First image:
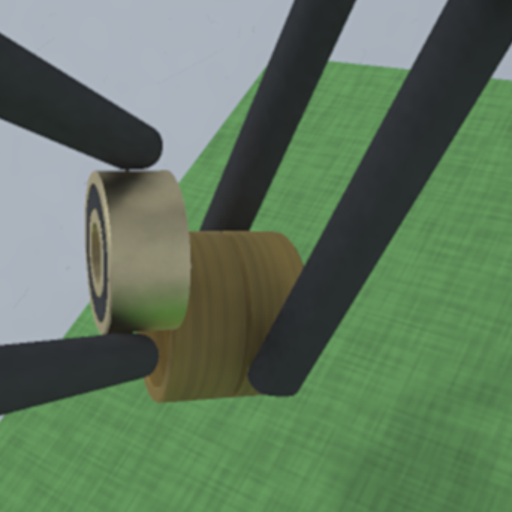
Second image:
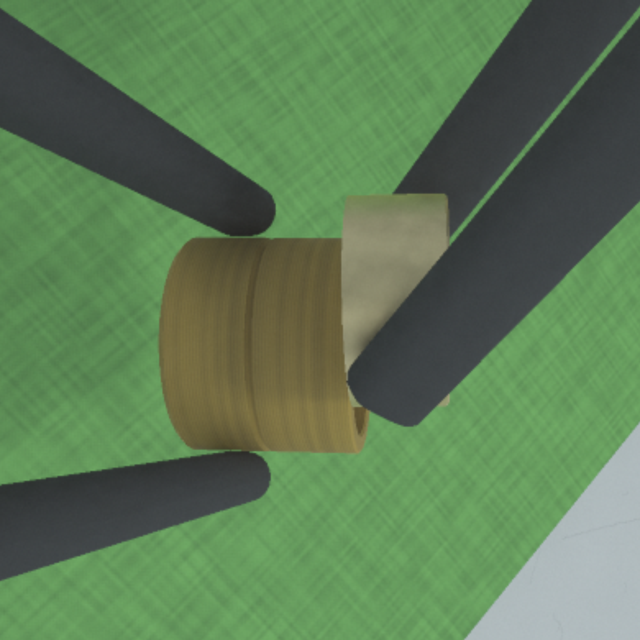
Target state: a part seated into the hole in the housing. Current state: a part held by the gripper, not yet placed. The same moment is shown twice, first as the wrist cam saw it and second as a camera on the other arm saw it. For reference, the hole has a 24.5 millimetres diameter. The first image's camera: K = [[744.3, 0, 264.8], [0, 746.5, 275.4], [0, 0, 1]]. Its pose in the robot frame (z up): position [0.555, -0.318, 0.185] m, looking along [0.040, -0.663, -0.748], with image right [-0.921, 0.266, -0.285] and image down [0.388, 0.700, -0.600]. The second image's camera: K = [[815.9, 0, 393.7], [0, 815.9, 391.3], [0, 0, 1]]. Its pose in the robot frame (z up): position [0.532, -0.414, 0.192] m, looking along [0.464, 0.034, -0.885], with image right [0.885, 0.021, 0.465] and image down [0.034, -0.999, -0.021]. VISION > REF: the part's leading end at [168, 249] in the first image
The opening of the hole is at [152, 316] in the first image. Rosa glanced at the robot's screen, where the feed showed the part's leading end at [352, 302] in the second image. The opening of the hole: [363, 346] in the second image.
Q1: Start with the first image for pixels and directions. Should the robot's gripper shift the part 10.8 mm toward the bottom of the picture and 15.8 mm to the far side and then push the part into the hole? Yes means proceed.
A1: No. Tilt the part's back end 3 deg toward the top of the picture, pivoting on its leading end. Then make that move, and slide it straight in.
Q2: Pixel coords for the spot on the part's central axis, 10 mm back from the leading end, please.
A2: [103, 253]
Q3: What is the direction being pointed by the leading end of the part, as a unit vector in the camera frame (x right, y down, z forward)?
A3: [0.93, -0.06, 0.36]
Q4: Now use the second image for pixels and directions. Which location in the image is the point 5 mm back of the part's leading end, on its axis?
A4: [395, 301]
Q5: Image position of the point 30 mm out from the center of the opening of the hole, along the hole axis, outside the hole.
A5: [581, 349]
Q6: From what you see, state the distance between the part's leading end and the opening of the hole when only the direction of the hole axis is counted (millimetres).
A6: 0.7 mm
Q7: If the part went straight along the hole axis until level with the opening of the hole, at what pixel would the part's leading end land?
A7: [346, 302]
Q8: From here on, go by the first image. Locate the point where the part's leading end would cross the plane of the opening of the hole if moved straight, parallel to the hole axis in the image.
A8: [173, 249]
